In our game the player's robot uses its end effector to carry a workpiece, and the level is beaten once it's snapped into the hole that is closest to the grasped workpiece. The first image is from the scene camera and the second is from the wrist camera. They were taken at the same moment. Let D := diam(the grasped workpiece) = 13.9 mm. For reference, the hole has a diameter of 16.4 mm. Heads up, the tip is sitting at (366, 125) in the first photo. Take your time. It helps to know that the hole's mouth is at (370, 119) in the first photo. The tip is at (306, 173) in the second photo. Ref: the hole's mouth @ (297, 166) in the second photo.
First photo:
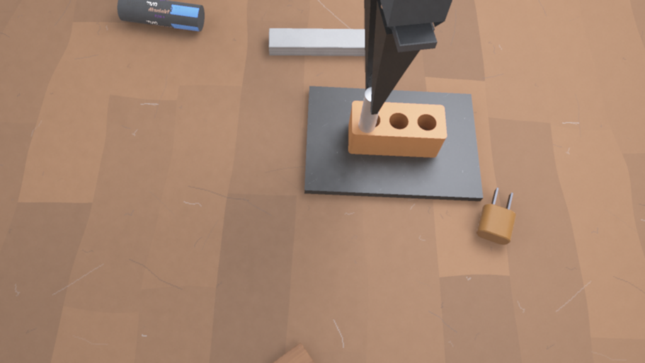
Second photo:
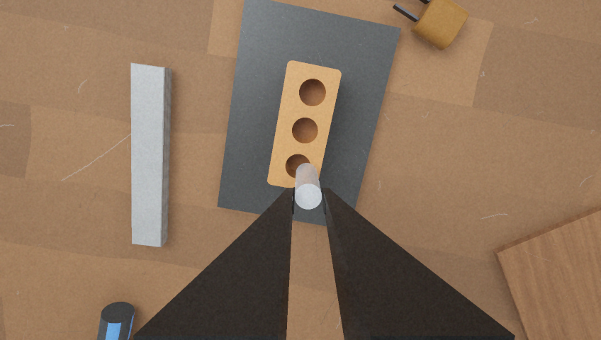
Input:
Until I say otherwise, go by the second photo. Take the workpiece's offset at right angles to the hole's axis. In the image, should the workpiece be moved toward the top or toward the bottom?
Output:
Top
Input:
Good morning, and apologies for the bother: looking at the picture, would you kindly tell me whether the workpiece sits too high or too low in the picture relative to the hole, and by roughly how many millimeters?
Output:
Too low, by 4.5 mm
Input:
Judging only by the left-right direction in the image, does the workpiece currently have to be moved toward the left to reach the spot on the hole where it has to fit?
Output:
Yes
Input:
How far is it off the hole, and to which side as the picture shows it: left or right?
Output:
5.5 mm to the right
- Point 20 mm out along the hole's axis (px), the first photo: (374, 106)
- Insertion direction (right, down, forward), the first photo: [-0.05, 0.43, 0.90]
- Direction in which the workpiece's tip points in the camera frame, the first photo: [-0.05, 0.43, 0.90]
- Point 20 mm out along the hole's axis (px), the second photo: (297, 174)
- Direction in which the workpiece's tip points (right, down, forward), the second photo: [0.00, -0.26, 0.97]
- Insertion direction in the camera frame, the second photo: [0.00, -0.26, 0.97]
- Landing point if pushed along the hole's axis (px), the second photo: (306, 173)
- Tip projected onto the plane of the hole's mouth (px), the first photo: (366, 125)
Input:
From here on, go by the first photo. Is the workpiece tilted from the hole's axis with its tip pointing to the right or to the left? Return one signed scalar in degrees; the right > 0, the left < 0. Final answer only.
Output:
0
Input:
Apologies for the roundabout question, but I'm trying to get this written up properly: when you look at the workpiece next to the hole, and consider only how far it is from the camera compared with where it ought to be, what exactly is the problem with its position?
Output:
It's too close to the camera
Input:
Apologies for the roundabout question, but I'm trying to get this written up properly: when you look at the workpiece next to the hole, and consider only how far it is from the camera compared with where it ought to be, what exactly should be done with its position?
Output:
Move it farther from the camera
